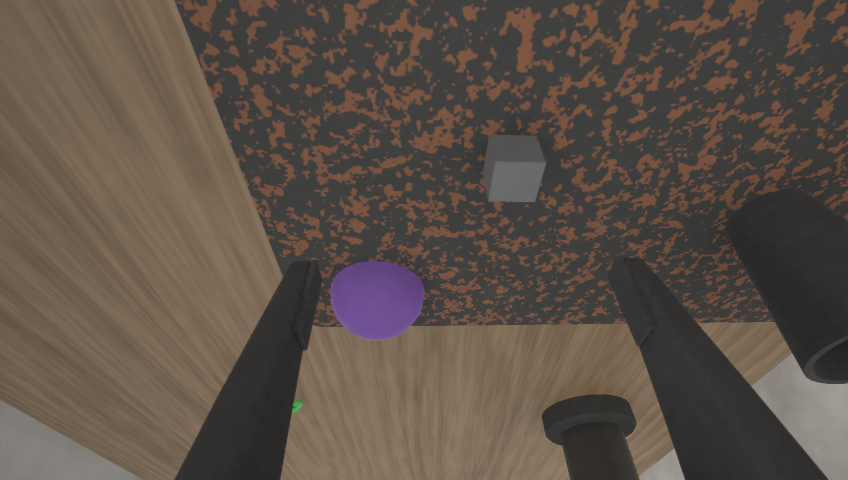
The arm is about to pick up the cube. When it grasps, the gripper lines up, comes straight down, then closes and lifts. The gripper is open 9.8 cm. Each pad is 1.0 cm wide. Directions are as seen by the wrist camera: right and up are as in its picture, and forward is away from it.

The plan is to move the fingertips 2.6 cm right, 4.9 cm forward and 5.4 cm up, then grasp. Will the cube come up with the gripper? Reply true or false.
true
